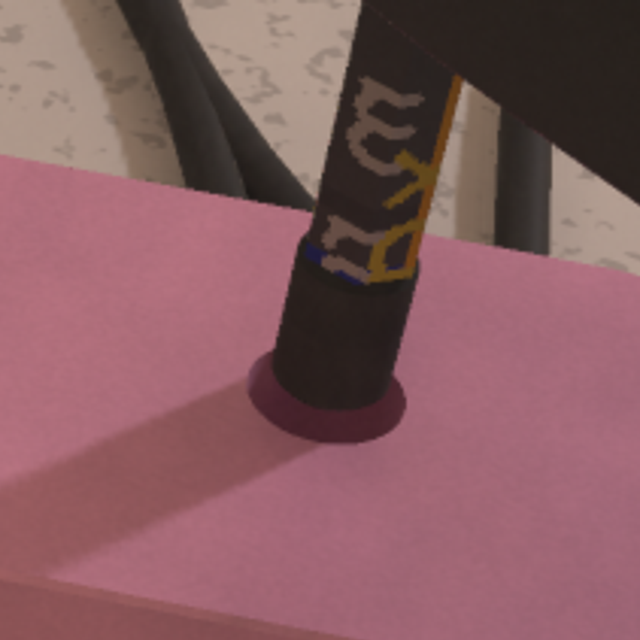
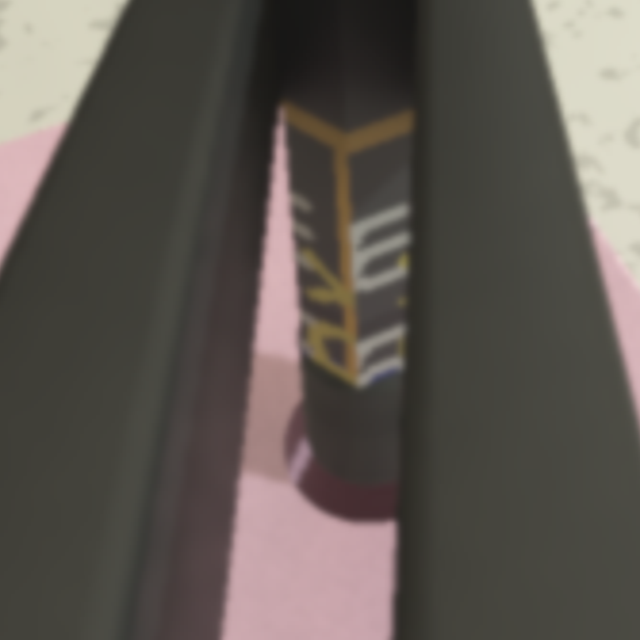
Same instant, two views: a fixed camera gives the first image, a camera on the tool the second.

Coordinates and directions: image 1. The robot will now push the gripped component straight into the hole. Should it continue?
Yes. It's lined up and straight, so slide it straight in.
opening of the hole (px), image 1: (326, 392)
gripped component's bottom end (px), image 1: (328, 380)
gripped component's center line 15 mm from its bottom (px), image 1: (363, 237)
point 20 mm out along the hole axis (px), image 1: (372, 200)
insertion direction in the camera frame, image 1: [-0.08, 0.67, 0.74]
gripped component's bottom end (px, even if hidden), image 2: (371, 430)
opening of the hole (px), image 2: (372, 440)
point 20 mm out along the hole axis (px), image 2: (364, 283)
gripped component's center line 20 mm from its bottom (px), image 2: (364, 273)
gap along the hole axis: 1 mm
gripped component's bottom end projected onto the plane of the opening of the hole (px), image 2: (372, 440)
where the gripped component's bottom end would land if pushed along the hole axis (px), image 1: (325, 392)
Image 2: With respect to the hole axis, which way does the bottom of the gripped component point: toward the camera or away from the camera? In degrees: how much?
0°
